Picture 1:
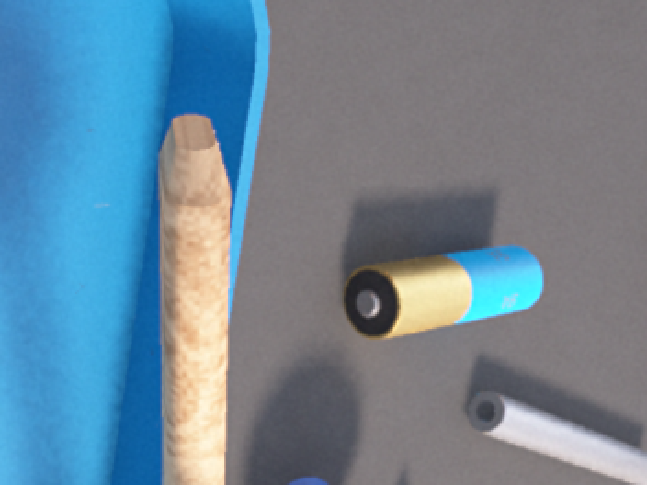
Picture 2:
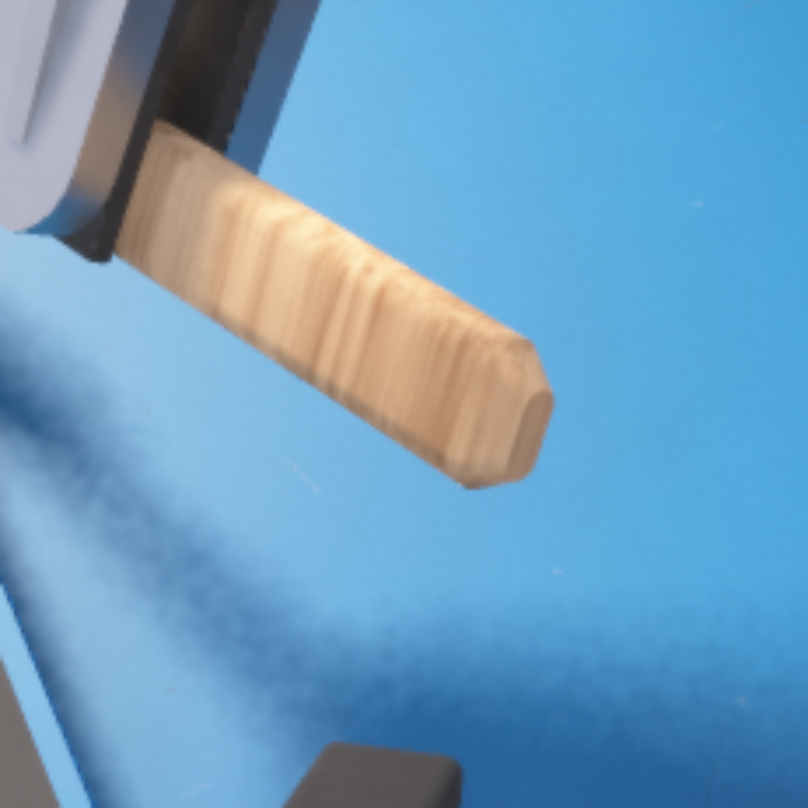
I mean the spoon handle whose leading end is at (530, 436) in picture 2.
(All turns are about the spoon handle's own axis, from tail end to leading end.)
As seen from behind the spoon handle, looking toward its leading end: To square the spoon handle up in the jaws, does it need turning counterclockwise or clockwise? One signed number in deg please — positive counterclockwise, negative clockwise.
+5
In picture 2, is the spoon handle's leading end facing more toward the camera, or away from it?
Toward
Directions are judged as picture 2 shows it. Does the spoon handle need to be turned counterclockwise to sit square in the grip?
No
